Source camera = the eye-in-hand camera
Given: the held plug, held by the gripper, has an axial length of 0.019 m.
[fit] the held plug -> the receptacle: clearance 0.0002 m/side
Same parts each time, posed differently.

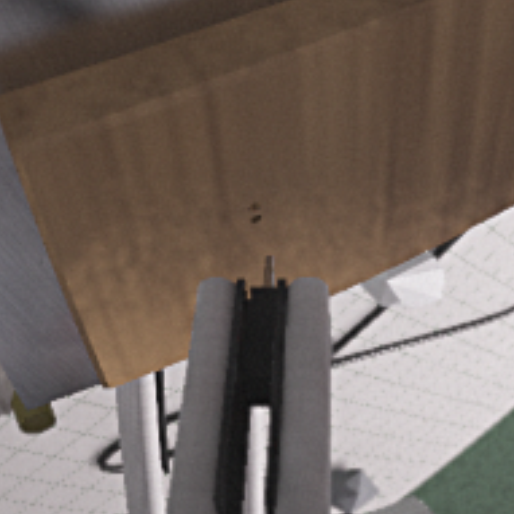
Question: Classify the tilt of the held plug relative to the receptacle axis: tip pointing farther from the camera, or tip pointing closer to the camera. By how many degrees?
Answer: Farther, 15°

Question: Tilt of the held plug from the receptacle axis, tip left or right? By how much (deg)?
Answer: Right, 26°

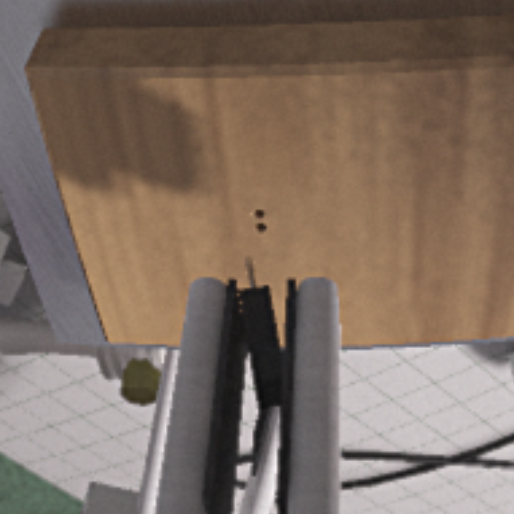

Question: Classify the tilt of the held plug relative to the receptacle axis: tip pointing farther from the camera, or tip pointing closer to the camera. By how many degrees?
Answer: Farther, 1°

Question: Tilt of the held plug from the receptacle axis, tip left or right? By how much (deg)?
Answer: Left, 11°

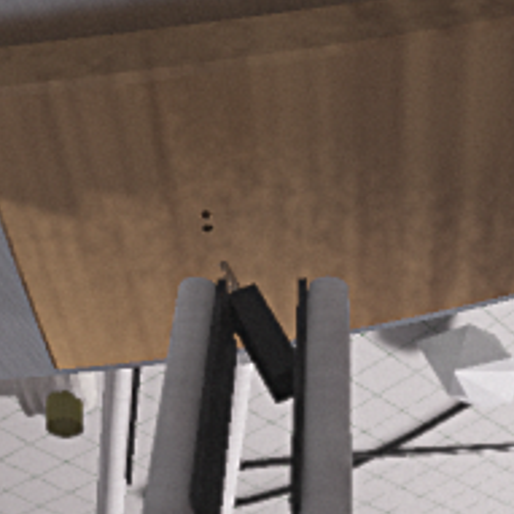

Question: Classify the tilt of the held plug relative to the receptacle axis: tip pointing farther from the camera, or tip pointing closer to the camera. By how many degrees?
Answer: Farther, 1°

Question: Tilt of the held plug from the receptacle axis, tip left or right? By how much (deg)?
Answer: Left, 14°
